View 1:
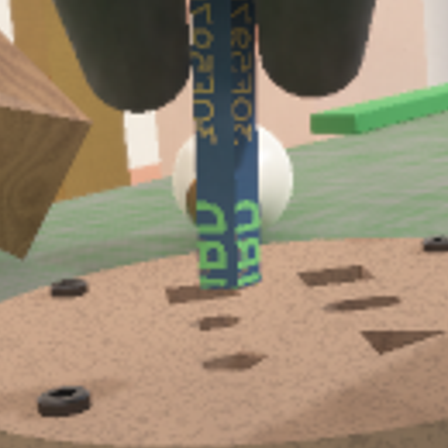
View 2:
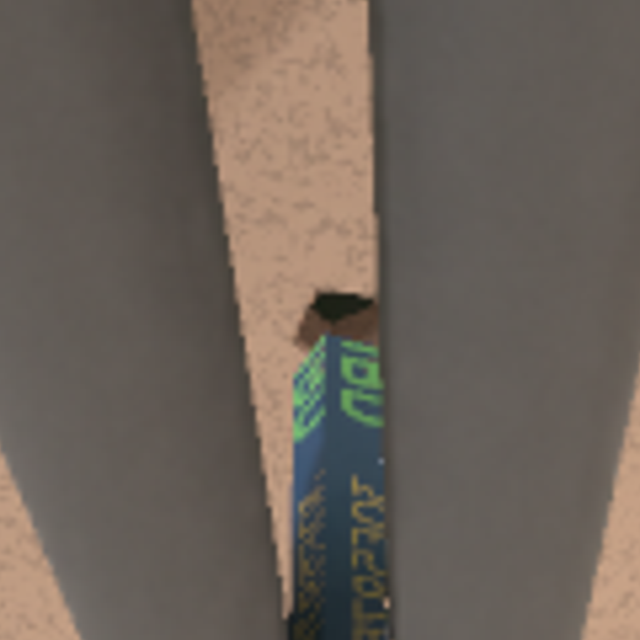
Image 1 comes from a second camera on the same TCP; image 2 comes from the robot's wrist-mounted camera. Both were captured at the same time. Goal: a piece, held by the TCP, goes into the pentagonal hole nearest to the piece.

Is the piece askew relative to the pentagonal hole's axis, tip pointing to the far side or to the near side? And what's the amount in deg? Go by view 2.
1.5 degrees to the near side
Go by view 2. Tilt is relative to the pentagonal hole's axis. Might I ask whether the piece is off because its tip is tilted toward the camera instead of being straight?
Yes
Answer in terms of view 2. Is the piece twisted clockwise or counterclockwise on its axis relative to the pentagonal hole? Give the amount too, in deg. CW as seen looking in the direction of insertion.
6.2 degrees clockwise
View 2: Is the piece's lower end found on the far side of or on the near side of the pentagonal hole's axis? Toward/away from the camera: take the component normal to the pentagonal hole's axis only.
Near side
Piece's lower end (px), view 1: (227, 284)
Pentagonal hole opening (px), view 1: (231, 360)
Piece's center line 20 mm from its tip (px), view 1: (222, 108)
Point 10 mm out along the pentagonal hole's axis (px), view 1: (223, 278)
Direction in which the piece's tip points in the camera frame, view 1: [0.01, 0.99, 0.17]
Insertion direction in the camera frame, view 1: [0.08, 0.98, 0.20]
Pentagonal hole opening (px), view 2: (342, 330)
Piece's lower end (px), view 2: (342, 370)
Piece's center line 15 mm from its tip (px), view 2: (342, 495)
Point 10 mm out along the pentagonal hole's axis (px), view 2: (350, 403)
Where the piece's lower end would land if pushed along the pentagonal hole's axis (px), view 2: (334, 297)
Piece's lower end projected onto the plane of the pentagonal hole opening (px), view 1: (235, 368)
